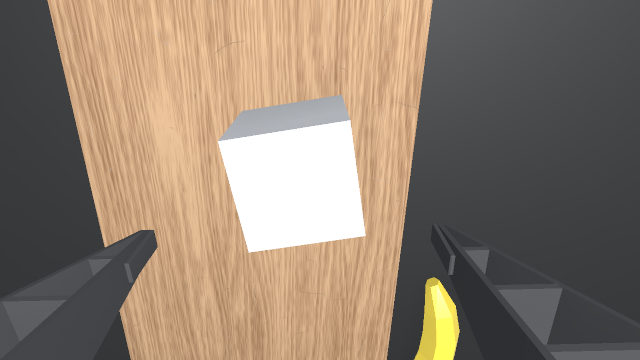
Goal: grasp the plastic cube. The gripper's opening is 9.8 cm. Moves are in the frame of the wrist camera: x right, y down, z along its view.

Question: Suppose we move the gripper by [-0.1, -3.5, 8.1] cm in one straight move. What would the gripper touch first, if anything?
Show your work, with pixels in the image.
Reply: Path of the gripper's tip: [293, 234] to [302, 153]
Height above the table: 12.0 cm to 3.2 cm
Nothing is in the way.
Answer: Nothing
